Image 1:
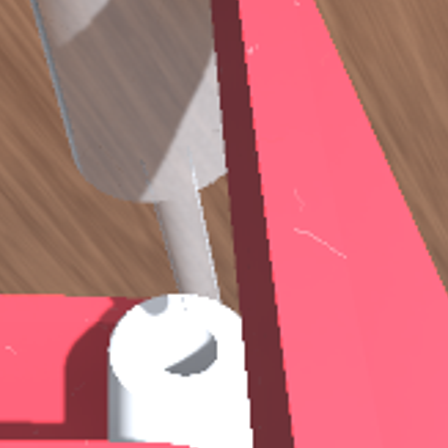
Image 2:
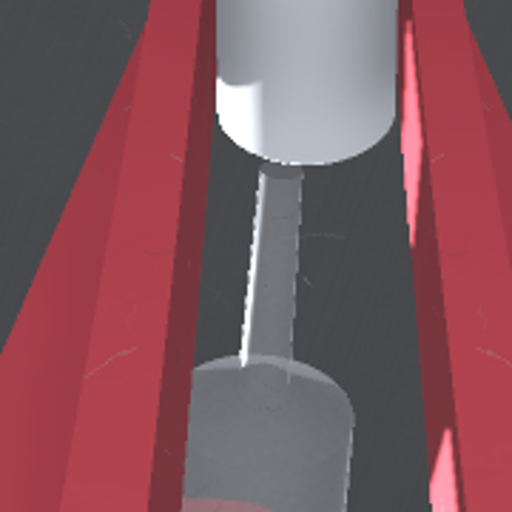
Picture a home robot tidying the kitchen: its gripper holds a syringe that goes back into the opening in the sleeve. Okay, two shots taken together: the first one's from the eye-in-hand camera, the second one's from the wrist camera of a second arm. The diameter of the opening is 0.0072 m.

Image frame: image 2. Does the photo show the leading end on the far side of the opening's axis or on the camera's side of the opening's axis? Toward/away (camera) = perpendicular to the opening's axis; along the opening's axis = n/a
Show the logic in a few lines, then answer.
Image 2: leading end at (281, 169), opening at (306, 110)
Image 1: leading end at (202, 306), opening at (183, 347)
Let g be the gap along the axis, d the offset away from image 2's camera, and s the offset to the right in image 2
s ≈ -2.2 mm
In image 2 it looks 4.9 mm out along the axis: 0.8 g - 0.6 d - 0.01 s = 4.9
In image 1 it looks 1.7 mm across the axis (right is positive): 1.0 d - 0.09 s = 1.7
Solving: g = 7.2 mm, d = 1.5 mm
Answer: Far side
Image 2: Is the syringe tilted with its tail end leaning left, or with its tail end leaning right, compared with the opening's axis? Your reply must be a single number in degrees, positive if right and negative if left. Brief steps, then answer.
Leading end at (281, 169)
20 mm back along its center line: (263, 381)
If it were straight, that would be at (282, 350)
The difference has a component of 18.6 px left
At about 11.13 px/mm, that's 18.6 / 11.13 = 1.7 mm
Its tail end leans asin(1.7 / 20) = 5° that way, so its leading end points right
Answer: -5
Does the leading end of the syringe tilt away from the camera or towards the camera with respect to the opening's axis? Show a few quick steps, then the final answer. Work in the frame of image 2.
Leading end at (281, 169)
20 mm back along its center line: (263, 381)
If it were straight, that would be at (282, 350)
The difference has a component of 35.1 px towards the camera
At about 8.61 px/mm, that's 35.1 / 8.61 = 4.1 mm
Its tail end leans asin(4.1 / 20) = 12° that way, so its leading end points away from the camera
Answer: Away
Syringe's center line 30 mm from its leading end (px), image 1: (145, 71)
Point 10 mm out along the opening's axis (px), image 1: (185, 268)
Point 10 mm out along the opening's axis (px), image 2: (306, 206)
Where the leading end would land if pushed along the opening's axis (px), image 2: (281, 98)
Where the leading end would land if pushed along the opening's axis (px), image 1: (200, 364)
